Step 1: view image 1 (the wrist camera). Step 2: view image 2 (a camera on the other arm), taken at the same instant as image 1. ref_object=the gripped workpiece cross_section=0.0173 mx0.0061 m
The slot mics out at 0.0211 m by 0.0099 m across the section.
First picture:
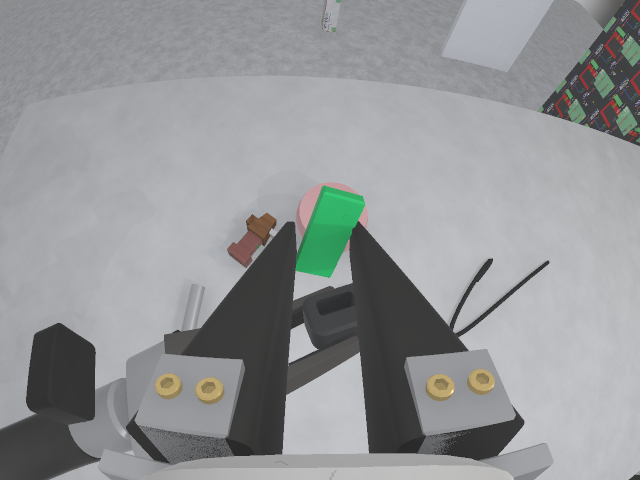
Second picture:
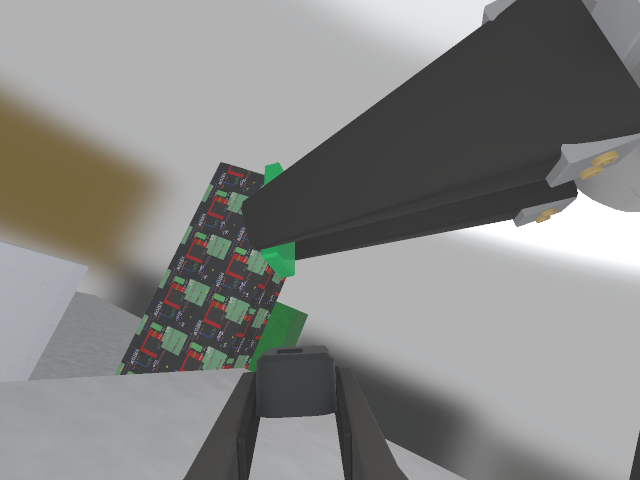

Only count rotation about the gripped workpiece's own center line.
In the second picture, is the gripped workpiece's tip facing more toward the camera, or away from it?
toward
